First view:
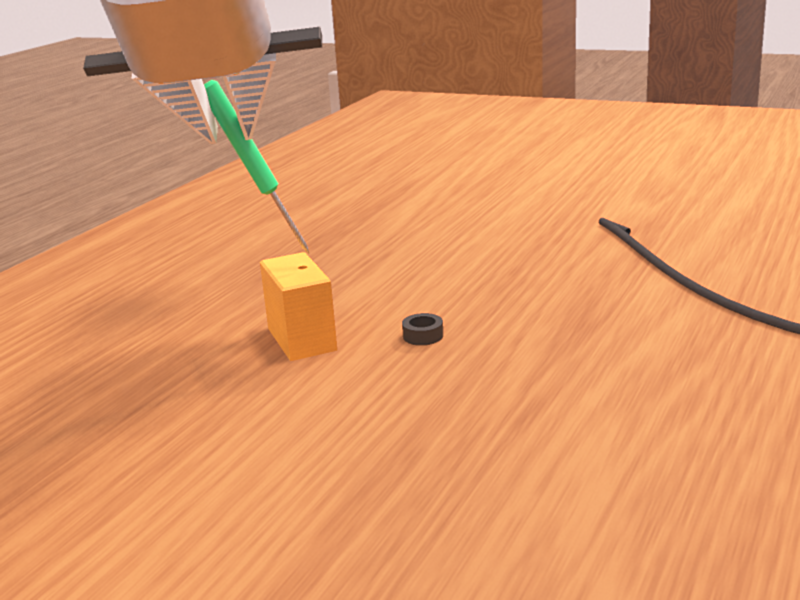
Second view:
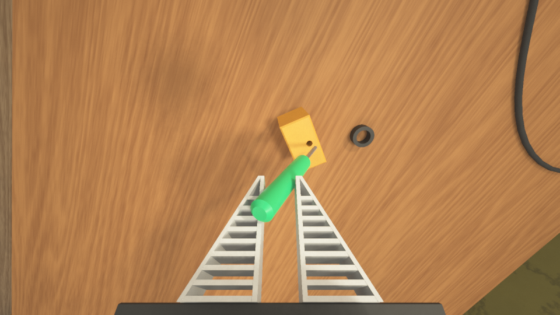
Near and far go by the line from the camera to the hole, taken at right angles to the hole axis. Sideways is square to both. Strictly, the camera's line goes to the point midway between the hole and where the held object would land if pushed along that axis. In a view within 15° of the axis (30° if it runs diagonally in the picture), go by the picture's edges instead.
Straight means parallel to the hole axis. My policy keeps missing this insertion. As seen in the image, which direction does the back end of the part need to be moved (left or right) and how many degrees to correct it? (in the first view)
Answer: Right, 25 degrees
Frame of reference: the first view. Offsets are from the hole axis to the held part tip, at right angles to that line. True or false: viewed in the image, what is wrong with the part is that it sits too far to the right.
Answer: True
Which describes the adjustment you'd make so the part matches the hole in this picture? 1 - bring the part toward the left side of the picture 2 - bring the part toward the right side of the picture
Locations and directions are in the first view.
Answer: 1
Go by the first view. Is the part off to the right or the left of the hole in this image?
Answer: The right
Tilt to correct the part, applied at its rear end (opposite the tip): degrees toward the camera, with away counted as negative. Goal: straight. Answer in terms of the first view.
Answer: 8°
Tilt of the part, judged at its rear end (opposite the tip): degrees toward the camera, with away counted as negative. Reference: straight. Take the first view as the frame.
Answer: -8°
